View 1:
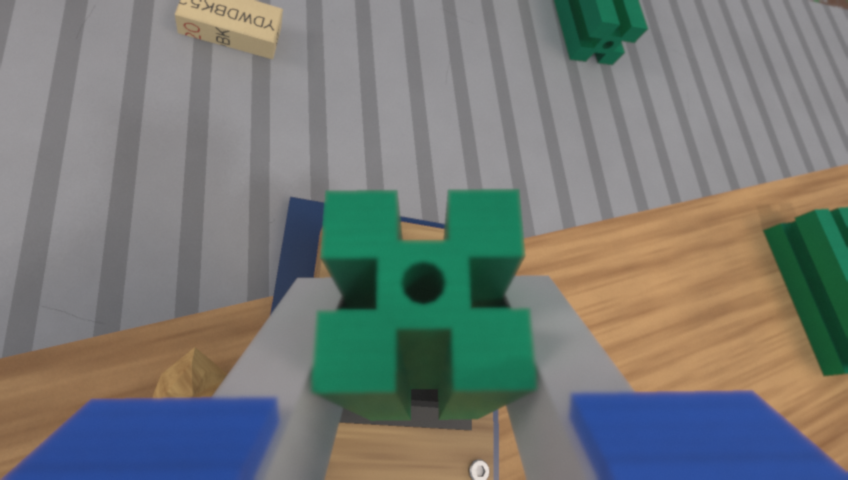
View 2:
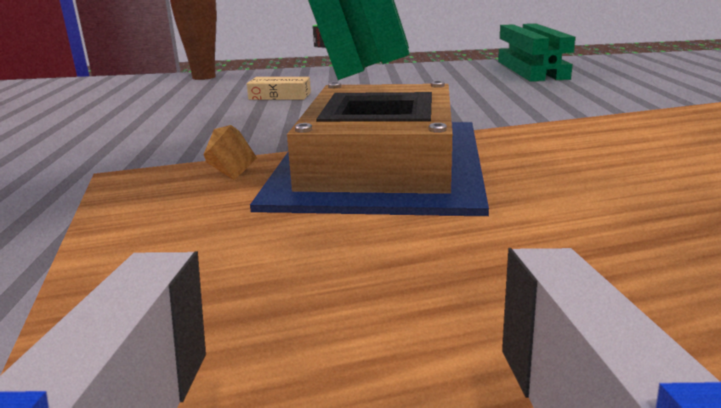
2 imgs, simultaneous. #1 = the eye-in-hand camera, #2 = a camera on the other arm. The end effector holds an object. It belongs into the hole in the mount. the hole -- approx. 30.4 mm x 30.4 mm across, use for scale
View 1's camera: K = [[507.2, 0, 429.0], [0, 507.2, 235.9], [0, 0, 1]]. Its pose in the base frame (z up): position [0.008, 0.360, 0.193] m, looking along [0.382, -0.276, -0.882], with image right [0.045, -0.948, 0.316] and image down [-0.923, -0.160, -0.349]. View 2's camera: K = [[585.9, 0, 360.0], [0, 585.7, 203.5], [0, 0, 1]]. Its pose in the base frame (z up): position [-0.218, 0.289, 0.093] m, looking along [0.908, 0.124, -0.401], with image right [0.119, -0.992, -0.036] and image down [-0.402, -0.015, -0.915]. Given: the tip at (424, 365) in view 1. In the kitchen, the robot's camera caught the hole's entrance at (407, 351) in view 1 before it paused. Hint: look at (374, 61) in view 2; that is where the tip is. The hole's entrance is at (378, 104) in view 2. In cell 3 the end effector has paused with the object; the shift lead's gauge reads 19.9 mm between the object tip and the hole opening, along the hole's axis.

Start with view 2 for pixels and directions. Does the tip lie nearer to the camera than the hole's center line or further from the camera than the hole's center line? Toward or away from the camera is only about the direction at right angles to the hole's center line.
Nearer
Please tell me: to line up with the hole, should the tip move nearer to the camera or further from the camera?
Further
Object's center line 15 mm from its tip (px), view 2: (362, 26)
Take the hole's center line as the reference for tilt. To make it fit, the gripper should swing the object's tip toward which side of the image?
Left
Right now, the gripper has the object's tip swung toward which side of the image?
Right
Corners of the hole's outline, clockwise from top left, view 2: (348, 96), (413, 96), (411, 113), (339, 113)
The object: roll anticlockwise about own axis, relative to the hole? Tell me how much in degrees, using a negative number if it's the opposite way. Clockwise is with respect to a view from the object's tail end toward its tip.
3
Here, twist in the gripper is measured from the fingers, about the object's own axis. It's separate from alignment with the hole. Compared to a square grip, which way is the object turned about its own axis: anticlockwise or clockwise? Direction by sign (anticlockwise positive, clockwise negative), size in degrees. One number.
0
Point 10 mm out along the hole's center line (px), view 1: (416, 346)
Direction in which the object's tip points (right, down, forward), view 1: [-0.01, 0.38, 0.92]
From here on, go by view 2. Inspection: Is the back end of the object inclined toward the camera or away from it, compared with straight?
The back end is inclined 2° away from the camera.
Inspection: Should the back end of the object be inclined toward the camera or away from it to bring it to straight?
The back end should be inclined 2° toward the camera.
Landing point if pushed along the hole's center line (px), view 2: (376, 108)
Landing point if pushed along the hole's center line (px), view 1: (405, 373)
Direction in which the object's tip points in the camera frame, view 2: [0.34, 0.88, 0.34]
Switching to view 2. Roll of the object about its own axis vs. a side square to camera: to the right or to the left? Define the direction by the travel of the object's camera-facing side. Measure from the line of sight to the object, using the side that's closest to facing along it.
Left
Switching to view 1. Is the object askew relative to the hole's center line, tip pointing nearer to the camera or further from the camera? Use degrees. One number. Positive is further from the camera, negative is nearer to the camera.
16
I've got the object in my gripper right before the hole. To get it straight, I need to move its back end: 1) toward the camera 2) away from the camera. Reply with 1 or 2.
2
